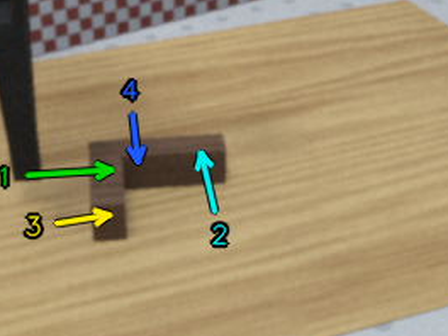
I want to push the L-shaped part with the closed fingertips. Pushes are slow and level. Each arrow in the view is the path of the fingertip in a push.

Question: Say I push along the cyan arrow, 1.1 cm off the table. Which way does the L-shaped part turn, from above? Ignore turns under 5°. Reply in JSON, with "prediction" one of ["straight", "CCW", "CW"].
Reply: {"prediction": "CCW"}
